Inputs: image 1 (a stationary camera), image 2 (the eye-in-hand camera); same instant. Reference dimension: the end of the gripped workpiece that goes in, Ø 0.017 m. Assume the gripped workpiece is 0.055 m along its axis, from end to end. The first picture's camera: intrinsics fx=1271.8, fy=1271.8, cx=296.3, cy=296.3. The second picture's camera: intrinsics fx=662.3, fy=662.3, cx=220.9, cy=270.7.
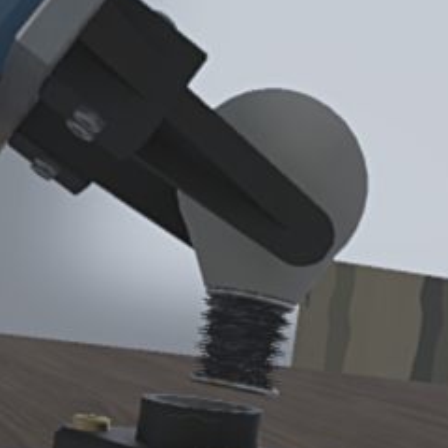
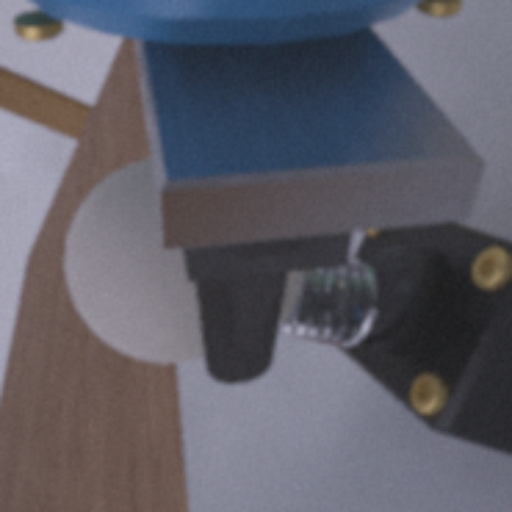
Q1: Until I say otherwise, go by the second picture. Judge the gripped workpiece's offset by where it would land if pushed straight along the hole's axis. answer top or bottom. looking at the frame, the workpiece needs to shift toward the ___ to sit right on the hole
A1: top
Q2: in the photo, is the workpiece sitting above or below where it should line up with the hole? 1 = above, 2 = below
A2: 2
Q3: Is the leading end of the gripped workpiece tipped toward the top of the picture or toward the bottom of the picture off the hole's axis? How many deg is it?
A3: 6° up
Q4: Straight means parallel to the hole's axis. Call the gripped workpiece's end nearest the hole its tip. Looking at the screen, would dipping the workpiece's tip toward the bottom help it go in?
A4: Yes
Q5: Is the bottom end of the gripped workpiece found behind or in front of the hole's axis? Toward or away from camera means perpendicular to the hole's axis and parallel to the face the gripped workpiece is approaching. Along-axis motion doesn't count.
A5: behind
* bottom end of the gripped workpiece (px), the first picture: (232, 389)
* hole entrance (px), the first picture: (202, 403)
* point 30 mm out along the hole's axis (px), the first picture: (225, 234)
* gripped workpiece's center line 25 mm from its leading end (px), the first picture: (259, 252)
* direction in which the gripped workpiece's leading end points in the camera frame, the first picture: [-0.19, 0.98, -0.10]
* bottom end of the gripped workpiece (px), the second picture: (353, 304)
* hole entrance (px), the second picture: (381, 289)
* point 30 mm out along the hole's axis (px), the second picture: (244, 234)
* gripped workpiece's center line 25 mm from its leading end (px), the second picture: (236, 276)
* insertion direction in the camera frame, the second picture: [0.87, 0.33, 0.36]
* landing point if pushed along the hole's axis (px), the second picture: (365, 309)
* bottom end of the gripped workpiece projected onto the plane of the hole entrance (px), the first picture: (230, 405)
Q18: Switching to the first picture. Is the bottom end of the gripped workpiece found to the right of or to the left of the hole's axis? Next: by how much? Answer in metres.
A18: 0.0049 m right
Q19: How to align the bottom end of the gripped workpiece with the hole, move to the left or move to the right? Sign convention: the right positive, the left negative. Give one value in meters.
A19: -0.0049
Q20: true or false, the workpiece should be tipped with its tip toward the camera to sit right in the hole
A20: false
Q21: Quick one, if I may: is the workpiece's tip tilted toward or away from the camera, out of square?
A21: Toward
